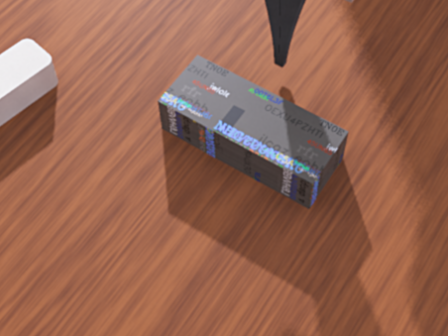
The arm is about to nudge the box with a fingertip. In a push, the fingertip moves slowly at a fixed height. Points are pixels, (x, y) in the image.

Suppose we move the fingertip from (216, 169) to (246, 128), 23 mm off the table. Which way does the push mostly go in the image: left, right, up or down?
up

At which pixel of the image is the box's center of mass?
(251, 129)

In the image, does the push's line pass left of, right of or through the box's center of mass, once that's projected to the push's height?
Through it

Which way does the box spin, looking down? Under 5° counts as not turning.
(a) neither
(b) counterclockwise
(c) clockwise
a
